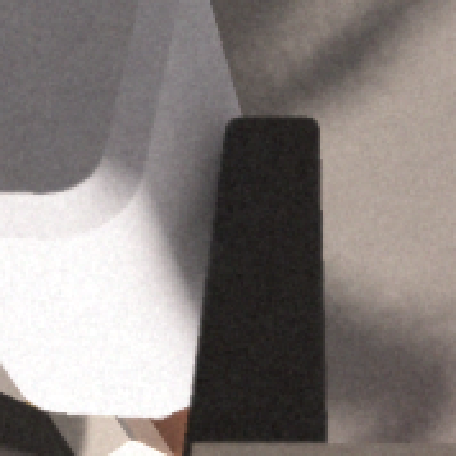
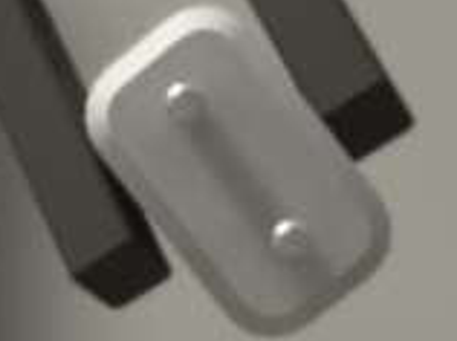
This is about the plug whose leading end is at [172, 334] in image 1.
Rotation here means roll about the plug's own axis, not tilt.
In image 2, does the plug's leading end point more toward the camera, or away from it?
Toward

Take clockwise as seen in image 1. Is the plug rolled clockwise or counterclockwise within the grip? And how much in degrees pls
Clockwise, 6°

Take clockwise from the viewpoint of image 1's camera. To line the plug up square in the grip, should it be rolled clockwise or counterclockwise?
Counterclockwise

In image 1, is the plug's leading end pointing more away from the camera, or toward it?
Away

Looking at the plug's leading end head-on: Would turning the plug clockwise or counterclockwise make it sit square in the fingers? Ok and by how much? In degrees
Clockwise, 6°
